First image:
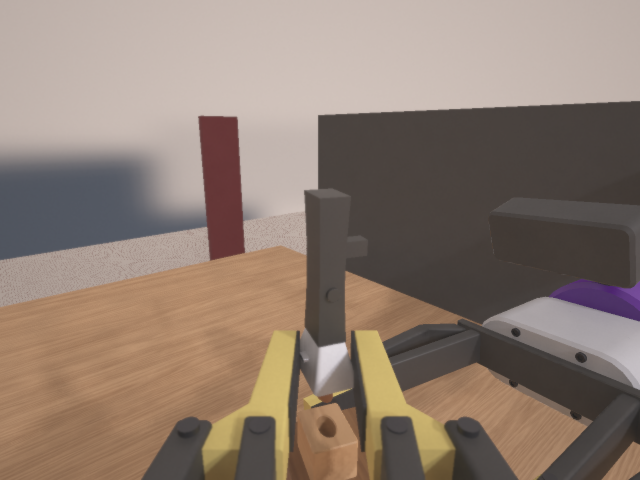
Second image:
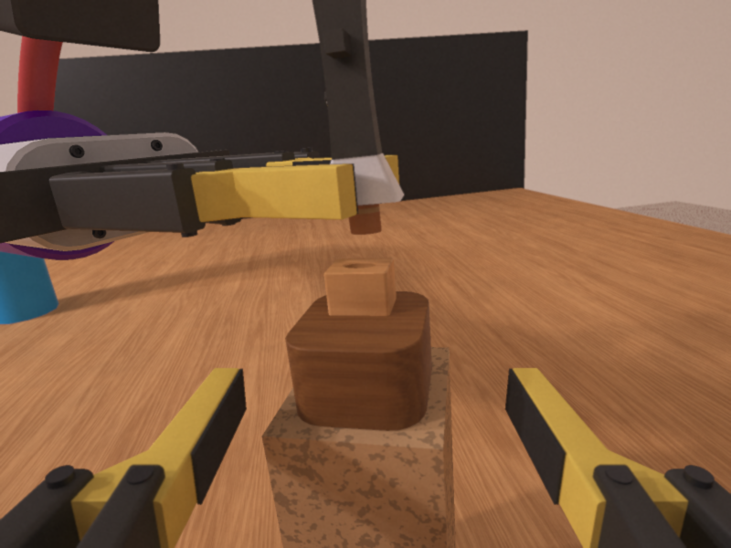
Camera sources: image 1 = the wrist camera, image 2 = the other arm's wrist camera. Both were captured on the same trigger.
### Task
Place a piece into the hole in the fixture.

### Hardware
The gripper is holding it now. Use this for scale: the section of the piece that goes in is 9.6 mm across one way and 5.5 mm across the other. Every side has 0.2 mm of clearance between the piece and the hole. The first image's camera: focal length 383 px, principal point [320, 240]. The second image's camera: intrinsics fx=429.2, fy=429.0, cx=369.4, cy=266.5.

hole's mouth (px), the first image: [326, 425]
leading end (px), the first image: [323, 393]
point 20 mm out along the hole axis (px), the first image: [326, 373]
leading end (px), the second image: [366, 232]
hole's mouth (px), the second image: [359, 264]
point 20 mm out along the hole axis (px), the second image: [353, 201]
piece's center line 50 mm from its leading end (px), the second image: [345, 52]
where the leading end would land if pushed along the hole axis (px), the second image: [369, 264]
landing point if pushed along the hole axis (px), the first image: [323, 419]

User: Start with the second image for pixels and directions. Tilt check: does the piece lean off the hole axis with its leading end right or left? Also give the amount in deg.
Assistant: right, 1°

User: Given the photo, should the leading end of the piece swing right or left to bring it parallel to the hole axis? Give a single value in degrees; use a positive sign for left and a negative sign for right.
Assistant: 1

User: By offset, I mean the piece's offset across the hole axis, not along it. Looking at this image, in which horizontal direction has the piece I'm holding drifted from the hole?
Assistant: To the right.

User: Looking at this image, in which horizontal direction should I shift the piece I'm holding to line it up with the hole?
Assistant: To the left.

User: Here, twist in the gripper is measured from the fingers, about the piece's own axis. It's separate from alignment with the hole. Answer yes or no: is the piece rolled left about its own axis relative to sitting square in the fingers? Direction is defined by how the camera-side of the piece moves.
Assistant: no

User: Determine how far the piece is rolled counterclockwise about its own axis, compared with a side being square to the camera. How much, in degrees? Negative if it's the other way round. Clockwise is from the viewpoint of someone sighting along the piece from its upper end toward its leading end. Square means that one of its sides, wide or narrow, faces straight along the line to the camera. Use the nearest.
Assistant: -12

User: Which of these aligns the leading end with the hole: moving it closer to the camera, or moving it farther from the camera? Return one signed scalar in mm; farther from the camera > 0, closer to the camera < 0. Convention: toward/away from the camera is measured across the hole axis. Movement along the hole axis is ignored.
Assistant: 0.8

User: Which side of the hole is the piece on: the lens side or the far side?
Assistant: the lens side

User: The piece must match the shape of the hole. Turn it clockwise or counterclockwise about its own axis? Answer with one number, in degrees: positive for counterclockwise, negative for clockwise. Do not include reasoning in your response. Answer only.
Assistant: -2
